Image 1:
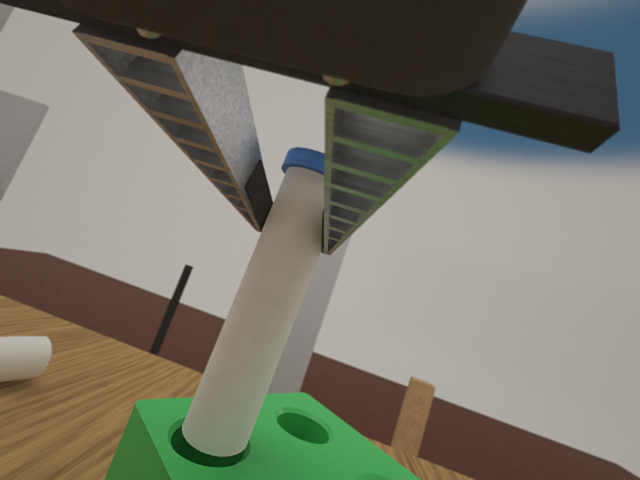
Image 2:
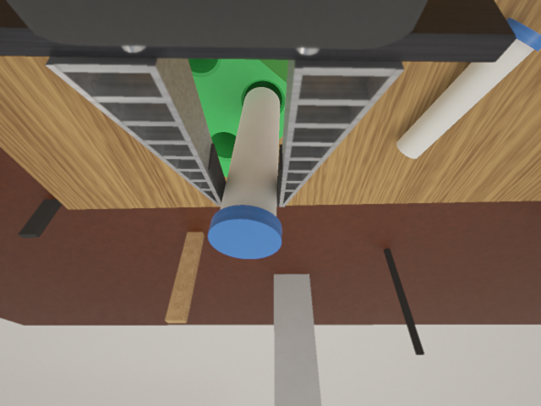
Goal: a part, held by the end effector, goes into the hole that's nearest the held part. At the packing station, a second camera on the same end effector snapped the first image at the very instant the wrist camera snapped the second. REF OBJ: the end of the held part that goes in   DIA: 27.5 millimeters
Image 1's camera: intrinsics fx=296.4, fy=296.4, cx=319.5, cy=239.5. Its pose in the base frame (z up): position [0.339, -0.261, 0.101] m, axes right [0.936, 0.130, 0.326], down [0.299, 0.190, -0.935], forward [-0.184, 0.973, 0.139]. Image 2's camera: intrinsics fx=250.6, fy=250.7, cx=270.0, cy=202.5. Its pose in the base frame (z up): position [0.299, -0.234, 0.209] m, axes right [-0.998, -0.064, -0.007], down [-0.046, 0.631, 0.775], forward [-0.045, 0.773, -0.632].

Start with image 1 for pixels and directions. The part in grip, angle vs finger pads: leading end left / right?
left

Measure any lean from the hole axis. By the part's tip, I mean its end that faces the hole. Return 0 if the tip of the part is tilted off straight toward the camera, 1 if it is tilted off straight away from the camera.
1

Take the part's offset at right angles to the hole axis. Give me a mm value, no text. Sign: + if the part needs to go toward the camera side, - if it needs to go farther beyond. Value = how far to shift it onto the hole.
1.7

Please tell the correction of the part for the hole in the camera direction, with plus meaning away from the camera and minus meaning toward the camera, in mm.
-1.7 mm

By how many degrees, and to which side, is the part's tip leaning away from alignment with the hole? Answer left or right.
2 degrees, left

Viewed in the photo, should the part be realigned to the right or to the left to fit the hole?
Left

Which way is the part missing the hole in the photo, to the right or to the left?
It's missing it to the right.
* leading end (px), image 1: [215, 434]
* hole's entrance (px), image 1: [210, 438]
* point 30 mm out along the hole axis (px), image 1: [237, 364]
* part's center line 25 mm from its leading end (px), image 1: [238, 375]
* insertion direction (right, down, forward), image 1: [-0.33, 0.94, -0.14]
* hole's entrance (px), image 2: [263, 101]
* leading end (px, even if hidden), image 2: [262, 104]
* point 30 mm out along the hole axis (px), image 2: [261, 124]
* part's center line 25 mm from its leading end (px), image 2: [259, 122]
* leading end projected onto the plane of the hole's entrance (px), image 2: [262, 103]
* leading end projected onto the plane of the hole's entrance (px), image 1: [214, 436]
